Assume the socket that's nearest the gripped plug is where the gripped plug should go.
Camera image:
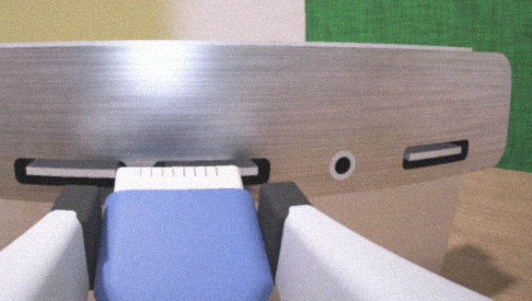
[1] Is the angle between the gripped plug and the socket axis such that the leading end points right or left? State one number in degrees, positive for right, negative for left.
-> 8.0

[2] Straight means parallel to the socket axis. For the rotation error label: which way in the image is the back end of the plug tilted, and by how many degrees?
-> Left, 8.0°

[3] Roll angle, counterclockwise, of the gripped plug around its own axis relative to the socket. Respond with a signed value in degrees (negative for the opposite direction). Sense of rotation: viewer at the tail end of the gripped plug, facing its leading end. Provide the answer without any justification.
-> 0.2

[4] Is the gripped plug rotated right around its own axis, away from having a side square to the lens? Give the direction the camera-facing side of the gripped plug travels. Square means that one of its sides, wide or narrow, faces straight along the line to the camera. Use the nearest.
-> yes

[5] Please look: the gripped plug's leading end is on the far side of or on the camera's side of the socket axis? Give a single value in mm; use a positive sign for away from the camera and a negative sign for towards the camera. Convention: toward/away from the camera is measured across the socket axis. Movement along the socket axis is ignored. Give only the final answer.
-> -3.4

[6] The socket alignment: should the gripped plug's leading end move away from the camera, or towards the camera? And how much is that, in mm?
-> away, 3.4 mm

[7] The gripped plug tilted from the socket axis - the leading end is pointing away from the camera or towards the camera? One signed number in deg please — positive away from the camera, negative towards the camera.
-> -25.8

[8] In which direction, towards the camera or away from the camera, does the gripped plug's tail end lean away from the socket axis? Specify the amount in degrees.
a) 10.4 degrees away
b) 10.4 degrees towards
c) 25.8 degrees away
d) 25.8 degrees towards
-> c
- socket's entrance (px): (212, 173)
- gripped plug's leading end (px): (178, 176)
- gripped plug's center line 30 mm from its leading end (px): (183, 270)
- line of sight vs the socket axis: 19.9 degrees
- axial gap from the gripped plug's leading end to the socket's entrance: 3.0 mm
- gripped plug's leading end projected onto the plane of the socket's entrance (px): (177, 173)
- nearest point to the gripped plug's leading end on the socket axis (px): (214, 177)
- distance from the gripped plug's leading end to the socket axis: 10.1 mm
